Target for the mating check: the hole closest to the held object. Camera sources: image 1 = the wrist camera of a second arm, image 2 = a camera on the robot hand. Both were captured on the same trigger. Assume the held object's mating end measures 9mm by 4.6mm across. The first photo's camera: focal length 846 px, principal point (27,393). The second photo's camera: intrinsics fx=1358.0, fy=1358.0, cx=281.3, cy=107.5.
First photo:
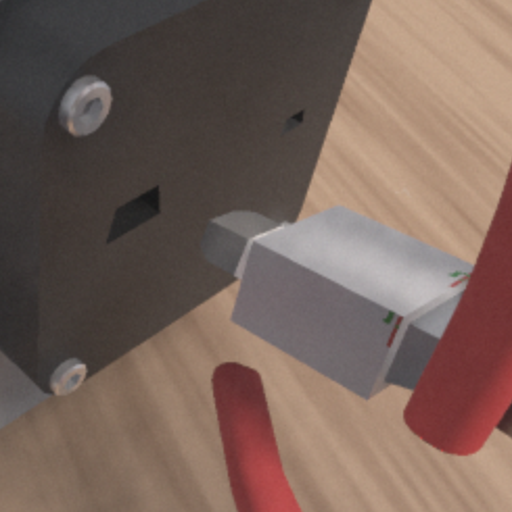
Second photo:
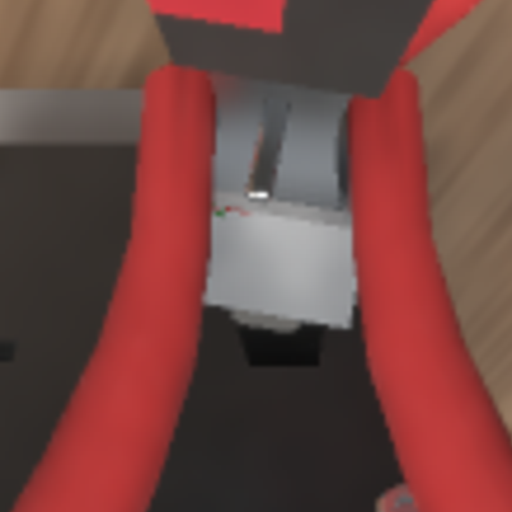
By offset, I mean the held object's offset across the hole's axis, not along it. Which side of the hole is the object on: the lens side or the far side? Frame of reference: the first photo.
the lens side
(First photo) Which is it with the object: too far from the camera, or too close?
Too close to the camera, 1 mm.
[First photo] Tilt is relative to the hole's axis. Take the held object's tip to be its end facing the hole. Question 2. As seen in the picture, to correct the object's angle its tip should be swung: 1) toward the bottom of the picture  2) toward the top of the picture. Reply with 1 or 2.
2
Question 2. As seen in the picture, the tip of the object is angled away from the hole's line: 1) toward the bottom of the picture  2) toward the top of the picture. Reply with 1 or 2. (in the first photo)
1
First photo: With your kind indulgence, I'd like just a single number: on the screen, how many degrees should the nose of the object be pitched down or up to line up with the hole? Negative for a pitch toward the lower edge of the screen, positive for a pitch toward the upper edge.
+7.2°
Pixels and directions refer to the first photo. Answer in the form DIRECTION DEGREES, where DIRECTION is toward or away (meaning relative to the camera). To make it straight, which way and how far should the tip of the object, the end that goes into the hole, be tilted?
toward 4.4
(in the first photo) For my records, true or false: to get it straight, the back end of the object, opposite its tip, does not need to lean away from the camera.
False
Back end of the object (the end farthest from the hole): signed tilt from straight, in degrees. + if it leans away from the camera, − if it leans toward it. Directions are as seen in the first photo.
-4.4°
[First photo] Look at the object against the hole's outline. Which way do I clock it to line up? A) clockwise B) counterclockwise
B
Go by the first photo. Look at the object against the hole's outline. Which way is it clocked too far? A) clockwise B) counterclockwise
A
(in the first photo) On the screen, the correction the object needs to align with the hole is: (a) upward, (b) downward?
(b) downward
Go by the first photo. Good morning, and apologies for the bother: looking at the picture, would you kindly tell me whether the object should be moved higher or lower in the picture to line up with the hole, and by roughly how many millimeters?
Lower, by 5 mm
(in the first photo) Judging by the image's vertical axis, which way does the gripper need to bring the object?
Down
